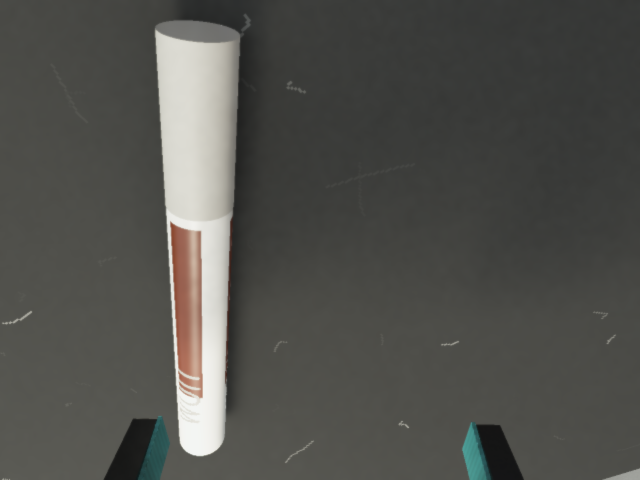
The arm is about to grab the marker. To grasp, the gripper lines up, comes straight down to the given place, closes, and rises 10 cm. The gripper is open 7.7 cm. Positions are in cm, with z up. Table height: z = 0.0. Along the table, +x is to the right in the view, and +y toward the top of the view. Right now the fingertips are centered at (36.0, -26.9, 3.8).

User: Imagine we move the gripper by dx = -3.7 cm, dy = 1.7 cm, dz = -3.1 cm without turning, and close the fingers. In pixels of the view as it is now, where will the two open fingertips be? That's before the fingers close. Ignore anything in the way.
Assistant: (57, 296) and (324, 301)

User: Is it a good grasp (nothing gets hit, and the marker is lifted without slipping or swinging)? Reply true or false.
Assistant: true

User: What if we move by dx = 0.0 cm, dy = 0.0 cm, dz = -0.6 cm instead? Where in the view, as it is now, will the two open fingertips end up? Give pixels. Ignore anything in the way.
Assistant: (172, 408) and (460, 413)
